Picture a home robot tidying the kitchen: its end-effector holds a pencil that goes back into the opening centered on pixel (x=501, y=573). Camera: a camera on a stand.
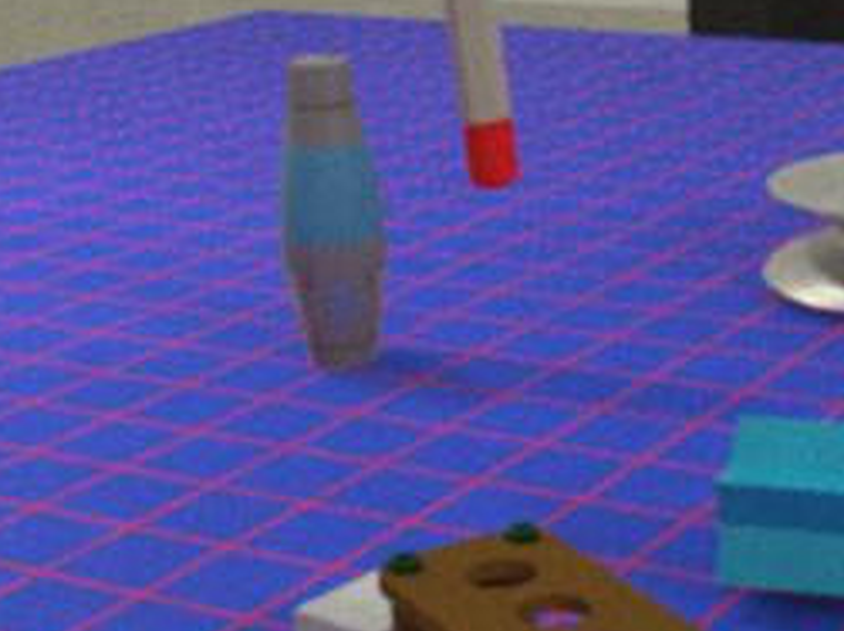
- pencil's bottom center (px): (495, 184)
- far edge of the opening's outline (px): (500, 559)
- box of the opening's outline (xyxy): [463, 559, 538, 589]
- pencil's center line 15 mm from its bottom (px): (483, 97)
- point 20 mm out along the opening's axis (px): (494, 467)
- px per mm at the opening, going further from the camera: 2.2
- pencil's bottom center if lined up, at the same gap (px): (478, 204)
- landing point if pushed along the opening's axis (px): (516, 541)

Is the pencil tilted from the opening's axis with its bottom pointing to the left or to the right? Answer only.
right

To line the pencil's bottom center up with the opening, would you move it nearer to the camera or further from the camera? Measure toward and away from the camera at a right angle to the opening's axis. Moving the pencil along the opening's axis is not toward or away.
nearer

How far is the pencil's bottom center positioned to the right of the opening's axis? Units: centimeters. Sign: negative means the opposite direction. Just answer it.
0.3
